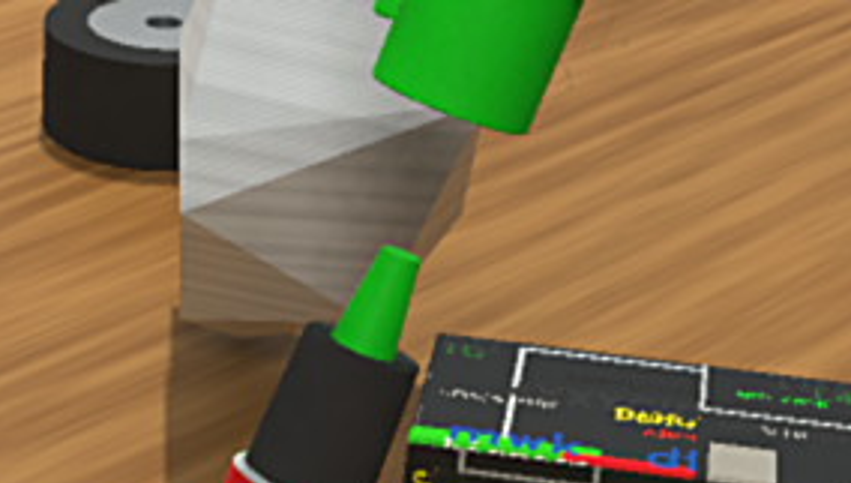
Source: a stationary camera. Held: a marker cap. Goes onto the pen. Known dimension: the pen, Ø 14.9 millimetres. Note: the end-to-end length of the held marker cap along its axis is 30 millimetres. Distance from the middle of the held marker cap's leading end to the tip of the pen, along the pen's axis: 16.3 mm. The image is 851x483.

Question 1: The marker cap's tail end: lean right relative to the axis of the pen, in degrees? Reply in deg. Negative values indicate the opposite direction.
0

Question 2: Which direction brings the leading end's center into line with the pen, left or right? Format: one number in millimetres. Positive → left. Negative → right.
-1.5

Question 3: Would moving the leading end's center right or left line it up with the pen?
Right

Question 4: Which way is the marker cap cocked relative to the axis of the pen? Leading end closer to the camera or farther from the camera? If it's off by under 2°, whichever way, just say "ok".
ok

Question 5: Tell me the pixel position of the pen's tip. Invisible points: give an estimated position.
(402, 253)

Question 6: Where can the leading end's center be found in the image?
(449, 104)

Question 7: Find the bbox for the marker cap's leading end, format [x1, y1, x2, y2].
[370, 73, 527, 136]

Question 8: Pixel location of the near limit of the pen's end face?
(400, 257)

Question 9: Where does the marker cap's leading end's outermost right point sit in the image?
(527, 134)

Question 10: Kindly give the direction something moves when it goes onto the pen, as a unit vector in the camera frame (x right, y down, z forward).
[-0.33, 0.86, 0.38]

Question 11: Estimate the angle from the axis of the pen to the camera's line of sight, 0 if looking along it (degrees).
80

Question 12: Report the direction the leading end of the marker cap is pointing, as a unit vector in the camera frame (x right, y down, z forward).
[-0.33, 0.86, 0.38]

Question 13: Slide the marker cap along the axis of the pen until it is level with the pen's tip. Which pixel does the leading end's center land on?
(389, 247)

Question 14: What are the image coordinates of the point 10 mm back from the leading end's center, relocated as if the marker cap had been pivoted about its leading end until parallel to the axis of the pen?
(486, 13)

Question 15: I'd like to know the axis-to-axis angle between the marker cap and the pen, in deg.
0
